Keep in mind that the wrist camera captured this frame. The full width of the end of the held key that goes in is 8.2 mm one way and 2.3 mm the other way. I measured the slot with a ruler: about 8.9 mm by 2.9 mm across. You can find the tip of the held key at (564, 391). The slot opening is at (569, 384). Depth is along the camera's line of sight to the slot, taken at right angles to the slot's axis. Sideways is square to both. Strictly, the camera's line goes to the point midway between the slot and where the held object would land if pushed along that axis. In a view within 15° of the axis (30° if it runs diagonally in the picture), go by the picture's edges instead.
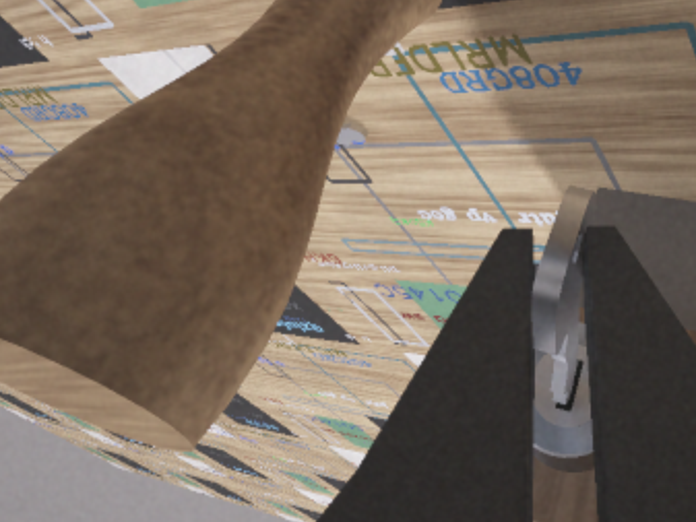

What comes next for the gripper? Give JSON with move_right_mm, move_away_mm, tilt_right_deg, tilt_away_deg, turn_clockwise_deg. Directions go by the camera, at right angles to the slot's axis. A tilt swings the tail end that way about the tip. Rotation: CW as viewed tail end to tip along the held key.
{"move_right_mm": 1.3, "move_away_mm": 1.9, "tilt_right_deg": -7, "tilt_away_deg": 4, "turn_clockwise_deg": -1}

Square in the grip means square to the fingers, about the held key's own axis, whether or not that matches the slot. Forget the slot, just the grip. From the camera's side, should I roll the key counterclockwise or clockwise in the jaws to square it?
counterclockwise

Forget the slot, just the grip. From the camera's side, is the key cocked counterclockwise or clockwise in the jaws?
clockwise
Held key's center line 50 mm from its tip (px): (564, 240)
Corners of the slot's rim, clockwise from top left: (568, 357), (584, 361), (571, 412), (555, 408)
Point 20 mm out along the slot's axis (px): (552, 333)
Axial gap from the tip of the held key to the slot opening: 3 mm
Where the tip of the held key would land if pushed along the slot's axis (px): (566, 397)
